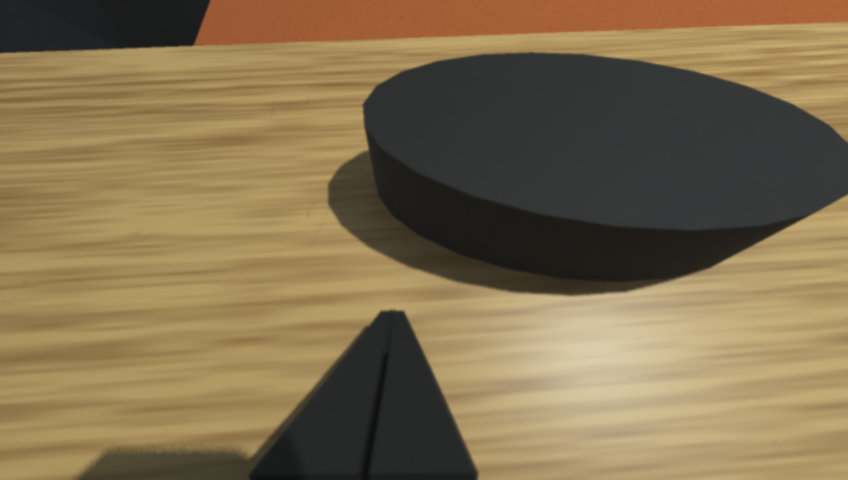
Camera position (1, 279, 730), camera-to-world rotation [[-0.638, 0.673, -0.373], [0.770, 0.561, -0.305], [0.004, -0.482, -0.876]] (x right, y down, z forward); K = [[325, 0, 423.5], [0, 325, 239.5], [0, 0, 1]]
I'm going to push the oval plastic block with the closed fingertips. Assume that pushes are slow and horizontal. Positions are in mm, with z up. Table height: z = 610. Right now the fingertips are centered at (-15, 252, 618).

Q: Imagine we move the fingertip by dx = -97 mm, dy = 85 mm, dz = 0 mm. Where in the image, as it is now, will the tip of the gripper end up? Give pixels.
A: (734, 268)

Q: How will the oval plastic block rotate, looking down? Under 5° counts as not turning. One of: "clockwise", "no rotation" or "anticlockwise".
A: no rotation

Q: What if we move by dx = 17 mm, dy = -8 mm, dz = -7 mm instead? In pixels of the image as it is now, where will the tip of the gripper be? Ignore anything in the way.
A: (346, 348)

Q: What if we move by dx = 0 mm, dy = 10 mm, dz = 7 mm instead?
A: (415, 336)

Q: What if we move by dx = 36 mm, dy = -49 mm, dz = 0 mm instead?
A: (220, 311)
